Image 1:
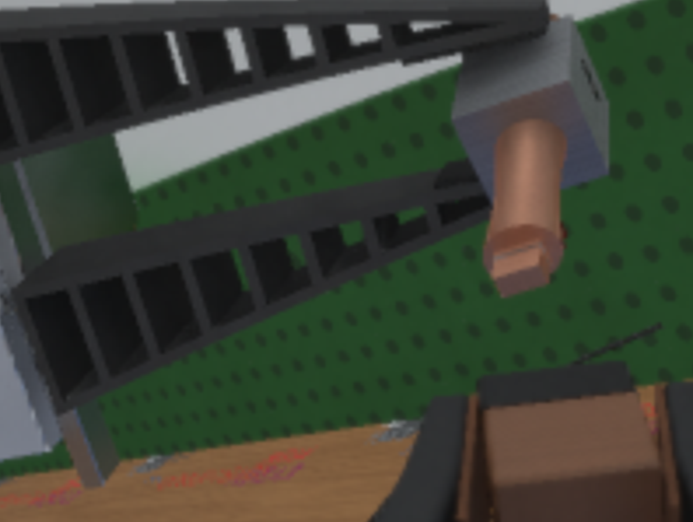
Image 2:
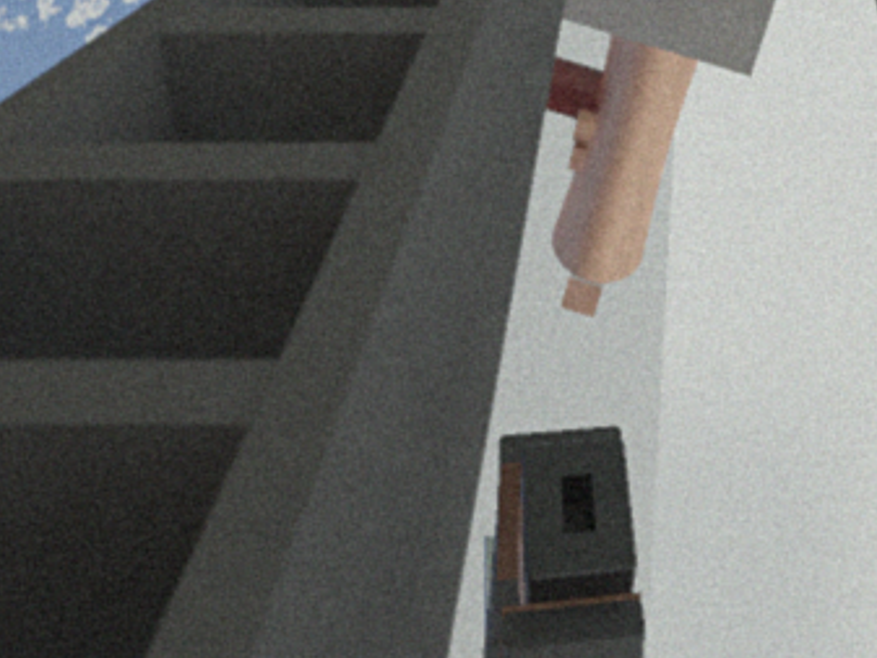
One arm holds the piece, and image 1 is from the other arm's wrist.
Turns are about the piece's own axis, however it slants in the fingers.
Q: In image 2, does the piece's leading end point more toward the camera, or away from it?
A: Away

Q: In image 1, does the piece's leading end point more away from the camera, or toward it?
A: Toward
